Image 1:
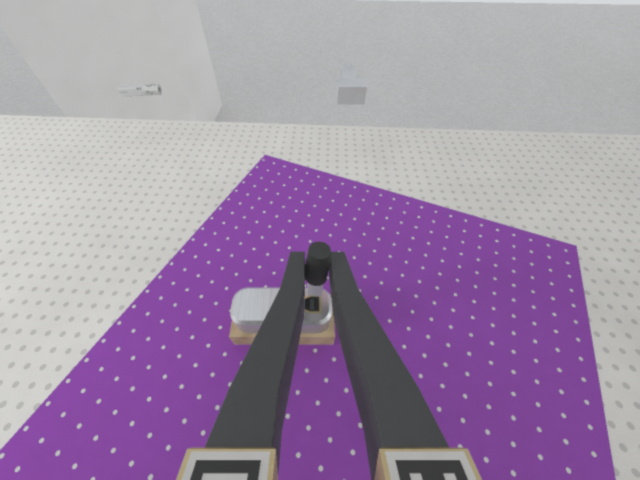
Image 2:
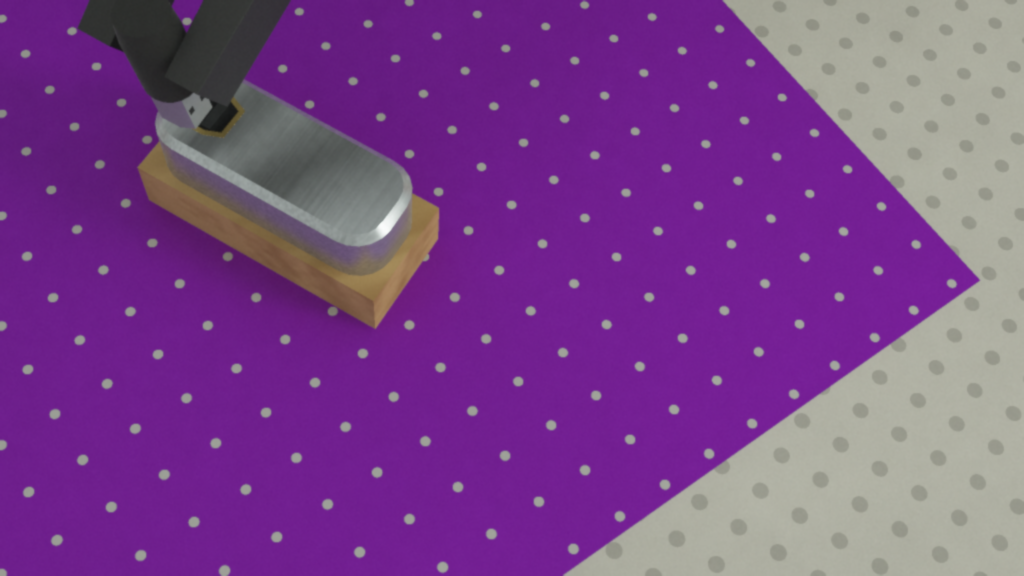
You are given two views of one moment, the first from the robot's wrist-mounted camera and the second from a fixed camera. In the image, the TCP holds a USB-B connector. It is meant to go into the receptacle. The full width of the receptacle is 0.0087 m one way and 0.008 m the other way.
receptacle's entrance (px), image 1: (312,303)
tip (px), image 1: (314,289)
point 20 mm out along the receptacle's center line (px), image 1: (312,286)
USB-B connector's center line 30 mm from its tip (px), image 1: (319,254)
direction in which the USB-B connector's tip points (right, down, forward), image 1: [-0.06, 0.69, 0.72]
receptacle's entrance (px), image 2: (213,113)
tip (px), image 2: (189,110)
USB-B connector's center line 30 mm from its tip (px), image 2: (146,23)
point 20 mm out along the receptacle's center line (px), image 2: (199,55)
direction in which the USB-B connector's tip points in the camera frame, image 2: [0.03, 0.39, 0.92]
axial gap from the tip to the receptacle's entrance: 6.6 mm
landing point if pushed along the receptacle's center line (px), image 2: (194,128)
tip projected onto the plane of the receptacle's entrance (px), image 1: (314,295)
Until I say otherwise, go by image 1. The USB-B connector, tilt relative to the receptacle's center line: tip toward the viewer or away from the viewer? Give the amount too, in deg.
toward, 5 degrees
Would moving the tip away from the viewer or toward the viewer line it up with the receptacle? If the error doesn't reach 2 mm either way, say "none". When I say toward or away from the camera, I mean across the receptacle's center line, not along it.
toward
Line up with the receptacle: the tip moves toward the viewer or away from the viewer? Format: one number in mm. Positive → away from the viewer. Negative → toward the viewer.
-5.1
